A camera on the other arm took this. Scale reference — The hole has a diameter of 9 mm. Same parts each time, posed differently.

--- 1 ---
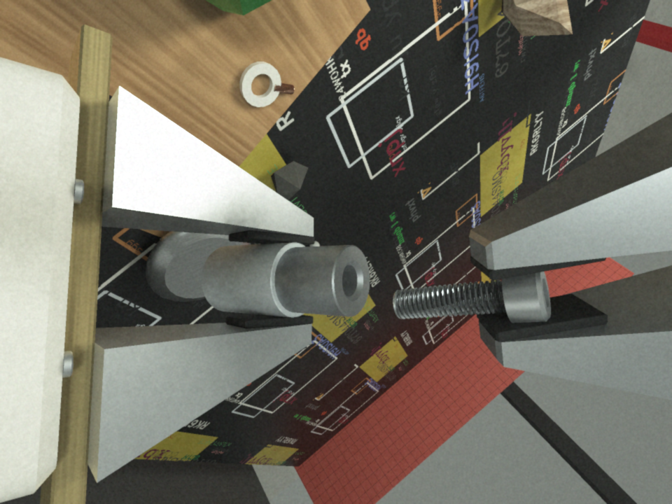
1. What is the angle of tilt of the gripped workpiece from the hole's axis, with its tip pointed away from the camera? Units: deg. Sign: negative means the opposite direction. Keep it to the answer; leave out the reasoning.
+2
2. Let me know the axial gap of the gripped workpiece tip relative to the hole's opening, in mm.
12.8 mm

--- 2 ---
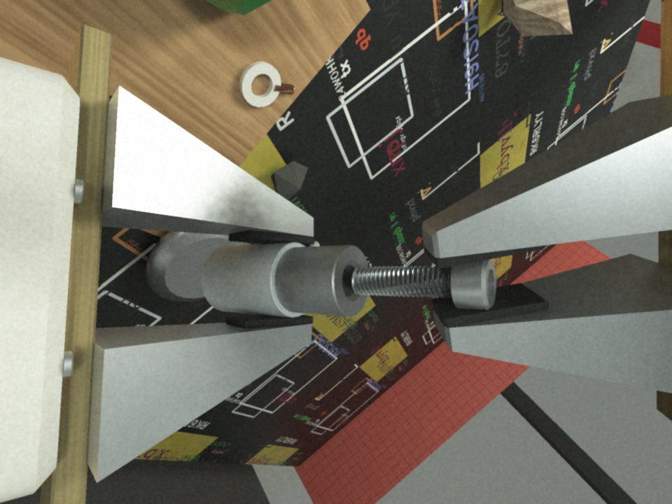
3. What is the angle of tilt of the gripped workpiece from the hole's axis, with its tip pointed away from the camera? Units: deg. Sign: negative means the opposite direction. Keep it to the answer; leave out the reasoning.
0
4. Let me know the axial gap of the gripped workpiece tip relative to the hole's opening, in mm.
1.7 mm

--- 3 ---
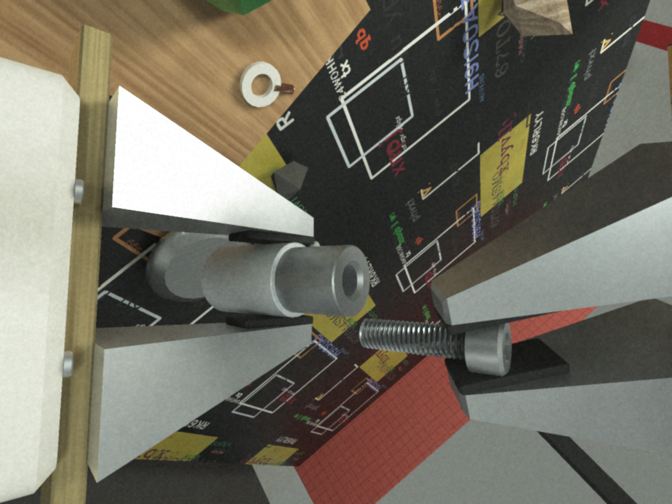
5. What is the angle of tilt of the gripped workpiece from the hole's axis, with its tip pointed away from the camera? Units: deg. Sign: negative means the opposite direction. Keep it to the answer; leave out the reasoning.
0
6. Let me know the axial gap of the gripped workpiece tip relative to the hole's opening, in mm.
5.2 mm

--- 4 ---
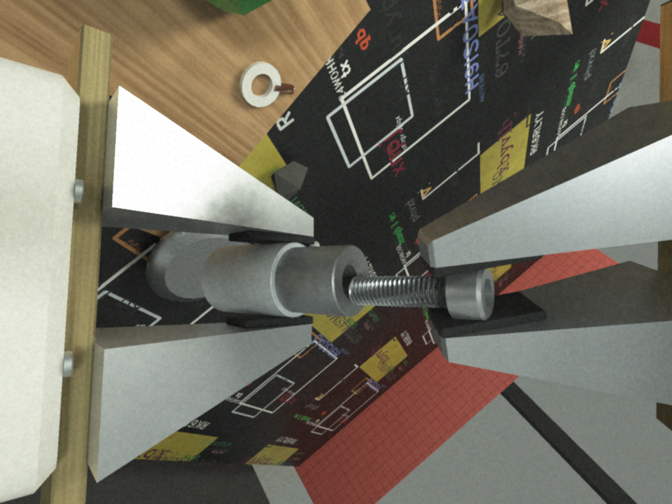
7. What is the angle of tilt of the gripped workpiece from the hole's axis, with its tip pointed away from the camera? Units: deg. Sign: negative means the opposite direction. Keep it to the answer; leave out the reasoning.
+3
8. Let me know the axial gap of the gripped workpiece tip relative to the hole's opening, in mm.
1.5 mm

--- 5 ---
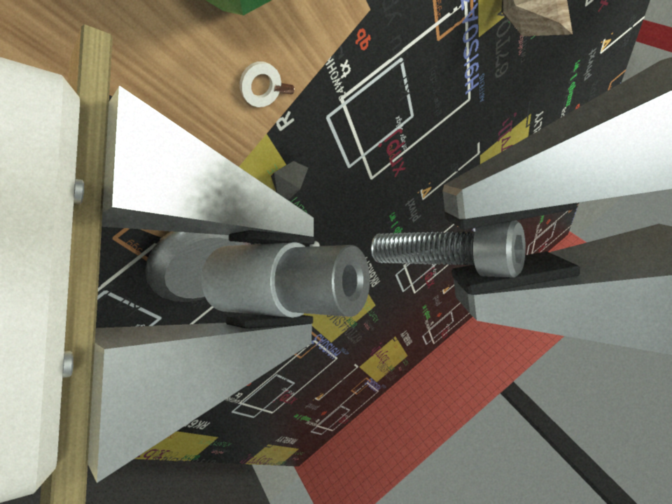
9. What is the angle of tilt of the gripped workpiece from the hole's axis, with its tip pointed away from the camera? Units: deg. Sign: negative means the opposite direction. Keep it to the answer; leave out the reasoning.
+6
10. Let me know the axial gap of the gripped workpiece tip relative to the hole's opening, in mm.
8.4 mm

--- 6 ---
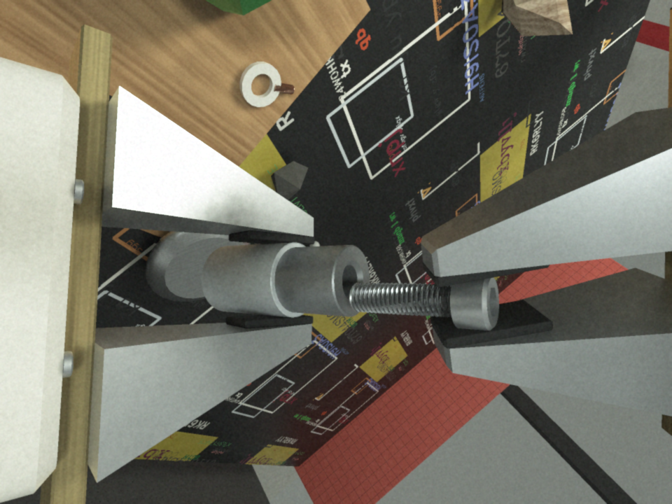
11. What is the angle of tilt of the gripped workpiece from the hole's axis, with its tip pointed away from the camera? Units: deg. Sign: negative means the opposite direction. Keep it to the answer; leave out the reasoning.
+2
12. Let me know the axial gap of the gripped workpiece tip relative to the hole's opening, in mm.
2.9 mm

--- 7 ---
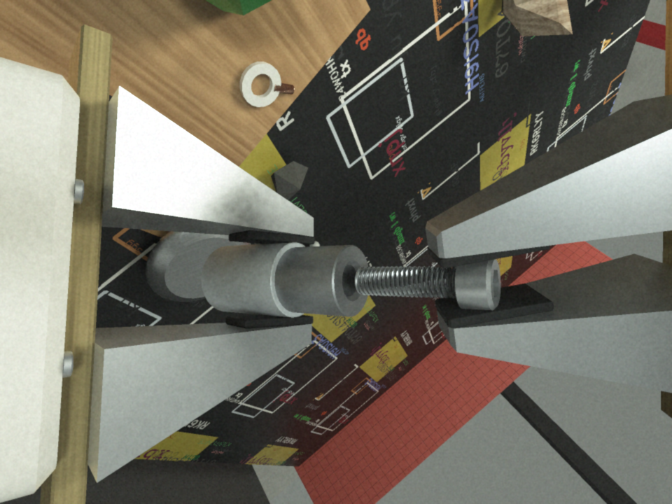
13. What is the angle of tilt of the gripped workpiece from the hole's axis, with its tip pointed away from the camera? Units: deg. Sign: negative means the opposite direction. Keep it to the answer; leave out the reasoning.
0
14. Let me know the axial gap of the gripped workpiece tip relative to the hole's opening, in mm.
2.7 mm

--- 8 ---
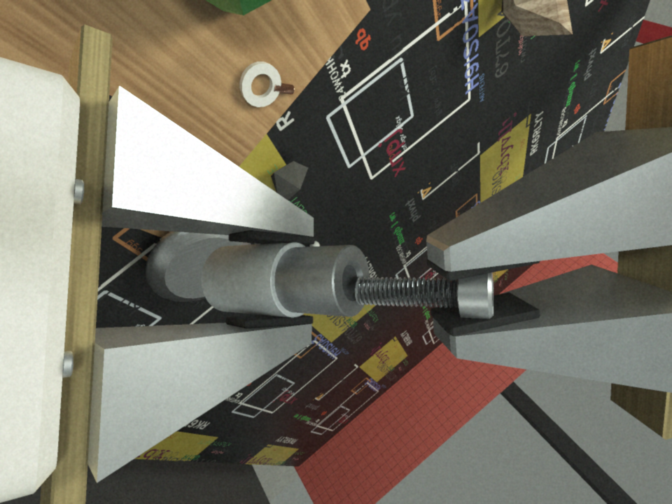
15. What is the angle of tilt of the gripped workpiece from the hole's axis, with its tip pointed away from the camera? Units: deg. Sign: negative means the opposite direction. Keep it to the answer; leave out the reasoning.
-9
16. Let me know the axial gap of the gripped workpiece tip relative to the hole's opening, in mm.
0.7 mm
